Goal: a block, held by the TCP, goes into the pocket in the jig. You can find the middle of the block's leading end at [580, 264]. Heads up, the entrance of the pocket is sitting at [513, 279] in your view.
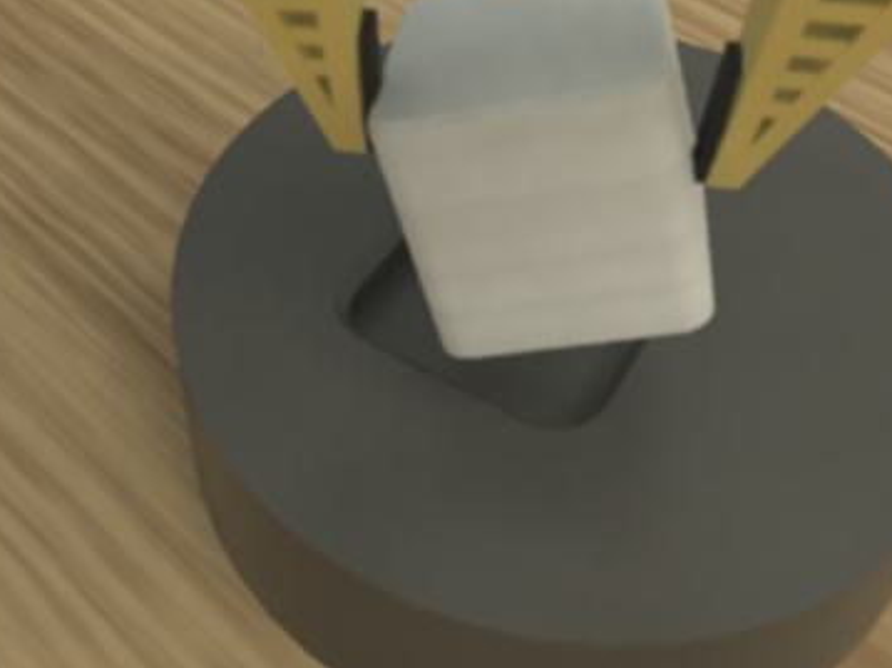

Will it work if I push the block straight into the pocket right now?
Not yet. Tilt the block's top 18° right and 8° to the near side, pivoting on its lower end. Twist it 25° clockwise, as seen from its top. Shift the block 8 mm left and 10 mm to the far side. Then push it straight in.
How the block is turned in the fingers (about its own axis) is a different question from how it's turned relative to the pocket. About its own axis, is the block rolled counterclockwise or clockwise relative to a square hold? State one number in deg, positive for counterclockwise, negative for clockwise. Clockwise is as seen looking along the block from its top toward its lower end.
-1
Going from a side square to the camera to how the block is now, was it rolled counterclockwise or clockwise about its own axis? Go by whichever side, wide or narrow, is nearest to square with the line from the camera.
Clockwise
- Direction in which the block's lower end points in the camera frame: [0.26, 0.83, 0.50]
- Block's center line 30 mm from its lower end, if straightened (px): [611, 67]
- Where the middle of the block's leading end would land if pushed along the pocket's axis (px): [566, 349]
